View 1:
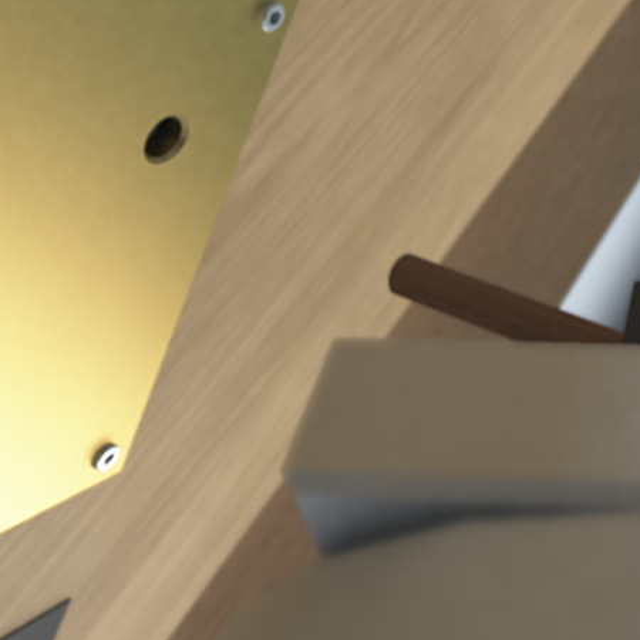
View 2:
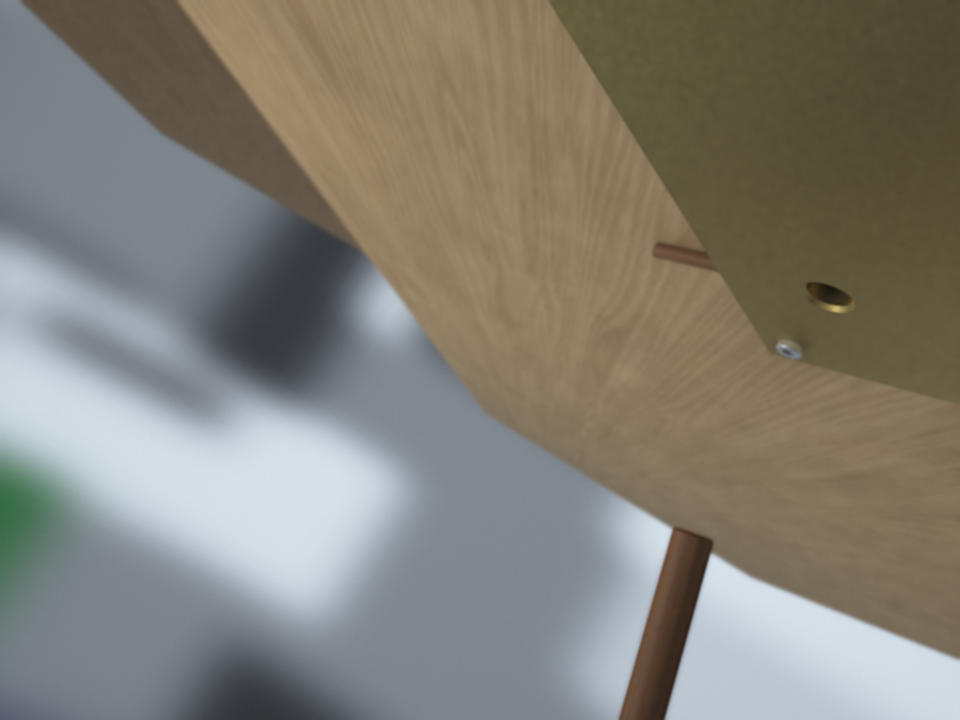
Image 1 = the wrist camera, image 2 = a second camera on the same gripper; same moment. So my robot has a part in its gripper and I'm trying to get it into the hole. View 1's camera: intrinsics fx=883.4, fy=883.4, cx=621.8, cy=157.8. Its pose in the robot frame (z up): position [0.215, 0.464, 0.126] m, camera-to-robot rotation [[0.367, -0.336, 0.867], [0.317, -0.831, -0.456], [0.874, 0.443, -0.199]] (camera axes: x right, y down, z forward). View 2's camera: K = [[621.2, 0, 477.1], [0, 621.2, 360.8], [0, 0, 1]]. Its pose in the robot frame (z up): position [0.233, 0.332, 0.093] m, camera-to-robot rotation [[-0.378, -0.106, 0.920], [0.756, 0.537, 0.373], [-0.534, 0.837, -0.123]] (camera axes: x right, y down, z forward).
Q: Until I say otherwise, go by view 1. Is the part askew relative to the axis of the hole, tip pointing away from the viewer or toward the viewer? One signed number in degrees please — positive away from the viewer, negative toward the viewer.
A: 12
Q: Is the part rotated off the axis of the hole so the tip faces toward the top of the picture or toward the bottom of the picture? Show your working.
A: Tip at [400, 273]
20 mm back along its center line: [542, 327]
If it were straight, that would be at [541, 353]
The difference has a component of 22.7 px toward the top of the picture
At about 8.92 px/mm, that's 22.7 / 8.92 = 2.5 mm
Its tail end leans asin(2.5 / 20) = 7° that way, so its tip points toward the bottom of the picture
=> down
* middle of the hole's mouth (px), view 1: [167, 139]
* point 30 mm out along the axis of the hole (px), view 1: [355, 246]
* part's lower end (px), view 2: [693, 533]
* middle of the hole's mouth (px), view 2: [826, 297]
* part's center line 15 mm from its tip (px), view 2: [661, 649]
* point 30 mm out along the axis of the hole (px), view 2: [719, 487]
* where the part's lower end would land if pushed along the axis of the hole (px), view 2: [826, 297]
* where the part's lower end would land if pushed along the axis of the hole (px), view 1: [166, 140]
